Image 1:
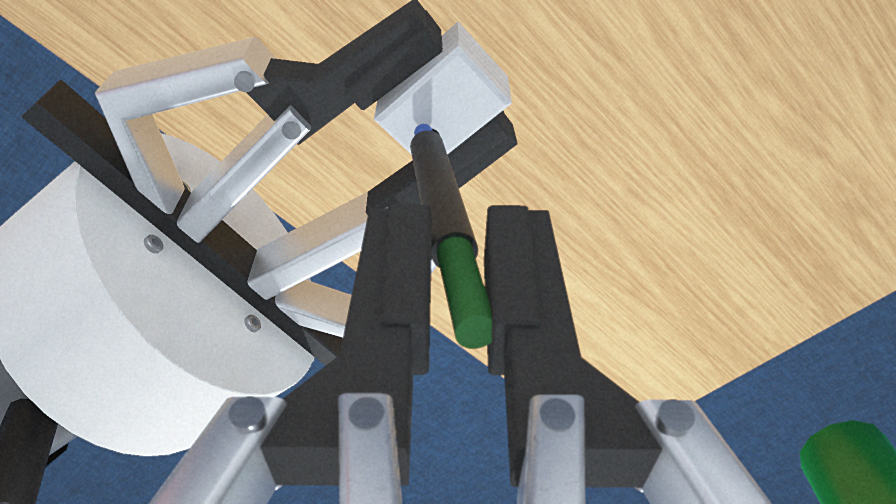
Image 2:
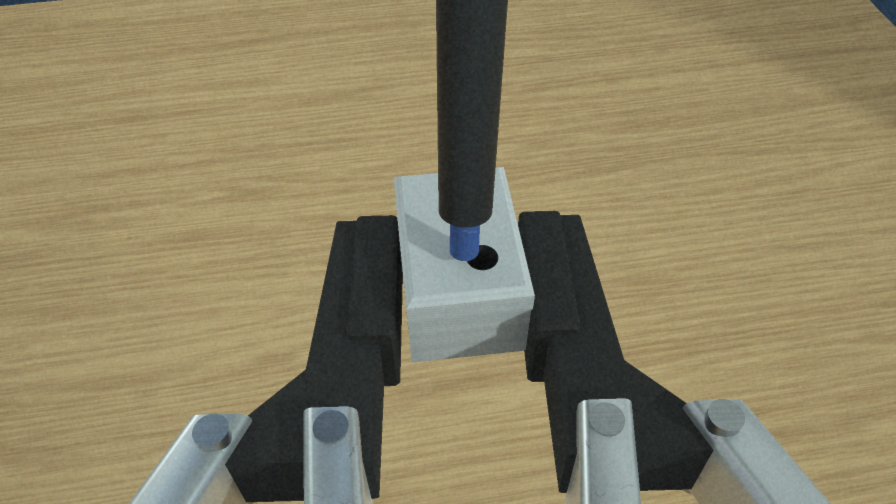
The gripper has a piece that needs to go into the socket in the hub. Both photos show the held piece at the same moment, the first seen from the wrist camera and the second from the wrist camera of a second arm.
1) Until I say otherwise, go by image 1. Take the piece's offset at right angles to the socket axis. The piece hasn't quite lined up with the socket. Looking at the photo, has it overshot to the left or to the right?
It has overshot to the left.

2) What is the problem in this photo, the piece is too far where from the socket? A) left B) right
A

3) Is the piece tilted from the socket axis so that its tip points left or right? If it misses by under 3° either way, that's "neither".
Left

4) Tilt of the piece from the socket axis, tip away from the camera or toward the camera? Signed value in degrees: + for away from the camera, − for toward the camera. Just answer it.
4.9

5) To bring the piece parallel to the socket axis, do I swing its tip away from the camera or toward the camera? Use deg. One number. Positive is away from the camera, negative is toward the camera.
-4.9

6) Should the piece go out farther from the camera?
Yes

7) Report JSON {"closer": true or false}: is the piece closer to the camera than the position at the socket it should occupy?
{"closer": true}

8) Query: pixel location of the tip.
[423, 131]

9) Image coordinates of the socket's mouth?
[430, 137]

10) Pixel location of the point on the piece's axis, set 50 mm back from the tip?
[453, 248]

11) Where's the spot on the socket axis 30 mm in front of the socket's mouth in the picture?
[427, 209]

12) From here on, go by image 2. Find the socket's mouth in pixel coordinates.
[482, 257]

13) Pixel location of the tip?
[464, 251]

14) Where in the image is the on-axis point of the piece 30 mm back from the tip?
[470, 60]

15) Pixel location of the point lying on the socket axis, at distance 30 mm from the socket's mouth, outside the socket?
[489, 92]

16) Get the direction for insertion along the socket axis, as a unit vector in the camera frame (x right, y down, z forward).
[0.01, 0.63, 0.78]

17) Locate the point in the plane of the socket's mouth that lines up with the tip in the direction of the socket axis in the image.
[464, 257]

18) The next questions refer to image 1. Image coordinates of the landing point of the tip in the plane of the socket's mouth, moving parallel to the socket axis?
[423, 129]

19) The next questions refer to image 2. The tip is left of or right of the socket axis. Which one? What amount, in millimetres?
Left, 2.6 mm

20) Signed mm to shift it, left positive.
-2.6 mm
